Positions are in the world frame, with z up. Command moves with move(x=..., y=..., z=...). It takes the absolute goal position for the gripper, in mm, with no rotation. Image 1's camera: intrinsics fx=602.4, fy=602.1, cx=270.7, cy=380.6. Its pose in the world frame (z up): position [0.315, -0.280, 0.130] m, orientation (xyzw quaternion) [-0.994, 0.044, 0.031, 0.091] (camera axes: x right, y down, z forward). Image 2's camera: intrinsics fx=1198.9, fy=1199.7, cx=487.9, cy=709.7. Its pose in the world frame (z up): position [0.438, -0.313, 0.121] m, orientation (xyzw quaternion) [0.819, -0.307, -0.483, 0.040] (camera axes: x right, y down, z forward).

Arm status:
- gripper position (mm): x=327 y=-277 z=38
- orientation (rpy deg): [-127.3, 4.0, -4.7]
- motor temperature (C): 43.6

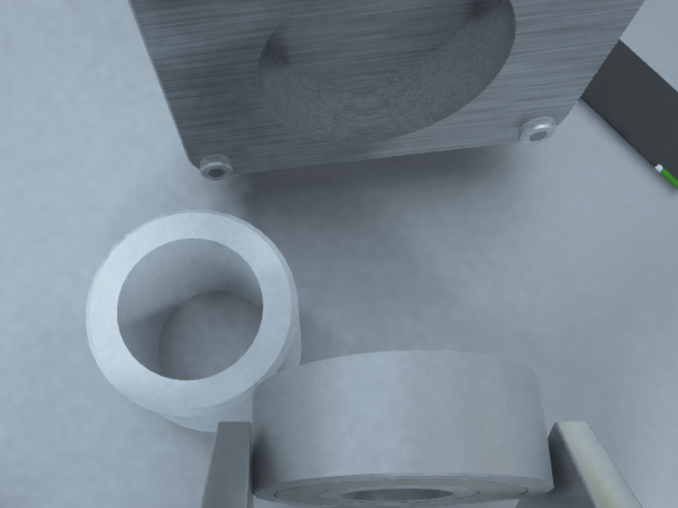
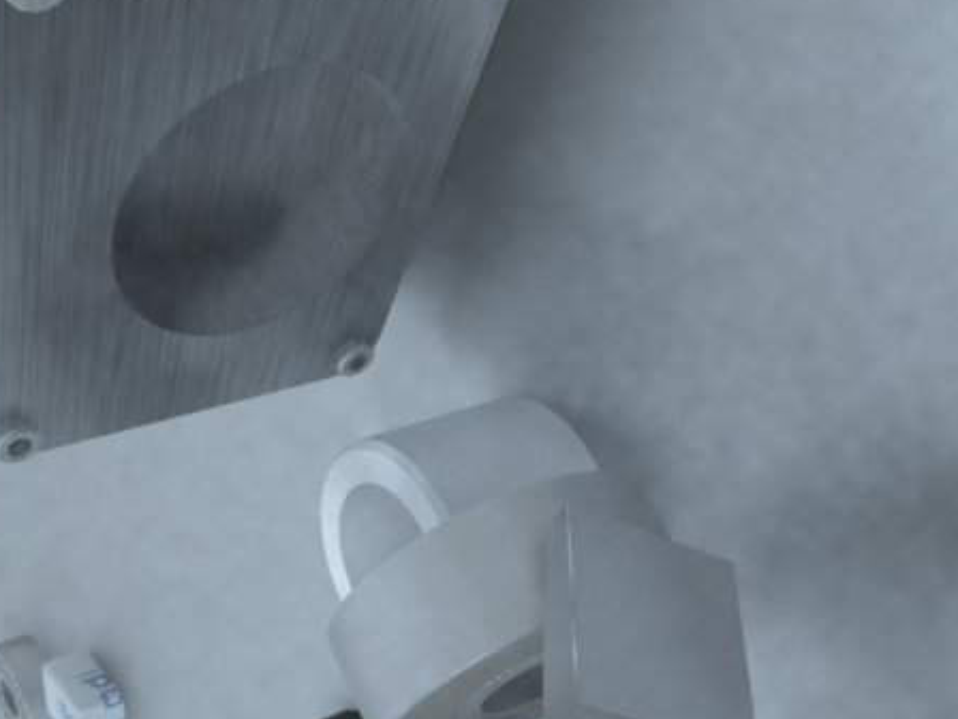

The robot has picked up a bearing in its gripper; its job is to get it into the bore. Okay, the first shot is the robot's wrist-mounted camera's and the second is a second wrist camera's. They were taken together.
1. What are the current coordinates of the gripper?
x=327 y=-277 z=38
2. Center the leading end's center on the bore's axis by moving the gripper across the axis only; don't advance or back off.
move(x=332, y=-277, z=38)
